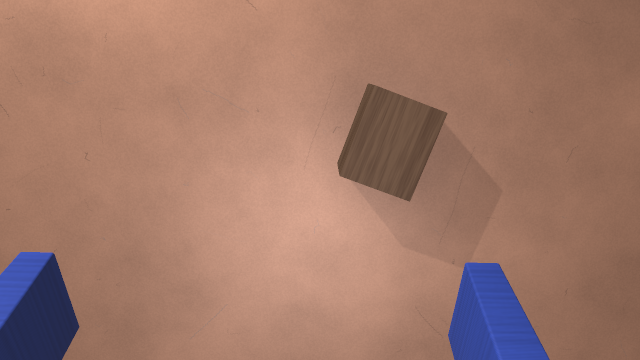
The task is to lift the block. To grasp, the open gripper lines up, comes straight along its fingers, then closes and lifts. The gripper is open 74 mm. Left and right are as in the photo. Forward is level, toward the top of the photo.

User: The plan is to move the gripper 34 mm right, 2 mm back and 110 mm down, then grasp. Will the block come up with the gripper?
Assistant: Yes

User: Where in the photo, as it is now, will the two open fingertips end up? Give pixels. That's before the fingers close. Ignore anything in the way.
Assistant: [285, 178] and [467, 183]

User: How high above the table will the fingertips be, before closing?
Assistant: 11 mm

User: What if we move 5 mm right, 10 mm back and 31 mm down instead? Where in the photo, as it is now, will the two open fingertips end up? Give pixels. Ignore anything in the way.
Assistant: [151, 274] and [440, 281]

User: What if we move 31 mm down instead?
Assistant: [128, 238] and [423, 246]

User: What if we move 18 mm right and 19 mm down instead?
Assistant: [188, 256] and [513, 264]

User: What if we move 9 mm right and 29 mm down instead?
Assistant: [159, 241] and [459, 249]
